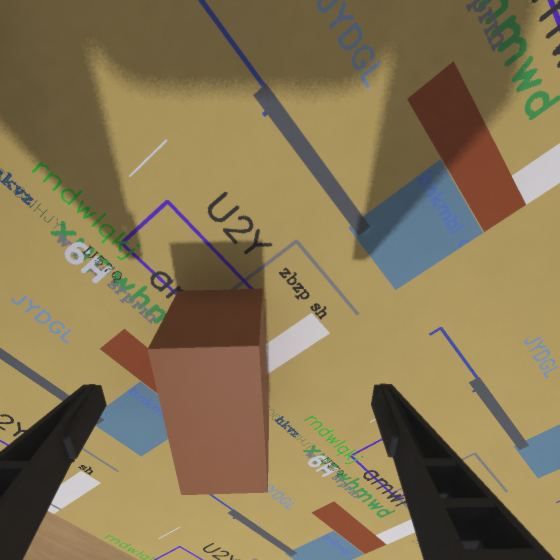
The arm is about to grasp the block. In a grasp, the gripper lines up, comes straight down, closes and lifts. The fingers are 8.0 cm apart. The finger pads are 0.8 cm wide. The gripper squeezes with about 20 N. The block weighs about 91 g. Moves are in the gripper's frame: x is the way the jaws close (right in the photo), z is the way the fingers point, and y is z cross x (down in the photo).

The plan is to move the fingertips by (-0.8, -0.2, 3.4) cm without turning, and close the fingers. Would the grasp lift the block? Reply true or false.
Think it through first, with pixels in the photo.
Open fingertips: (120, 327) and (329, 327)
Their height above the table: 1.7 cm
Way in: clear.
The fingers overlap it by 2.3 cm from their tips.
Width at the pads: 3.4 cm
Once gripped, the pads press on it head-on.
Weight: about 91 g
Center of mass: (222, 390), 2.9 cm horizontally from the middle of where it's gripped
The pads can hold that.
Answer: true
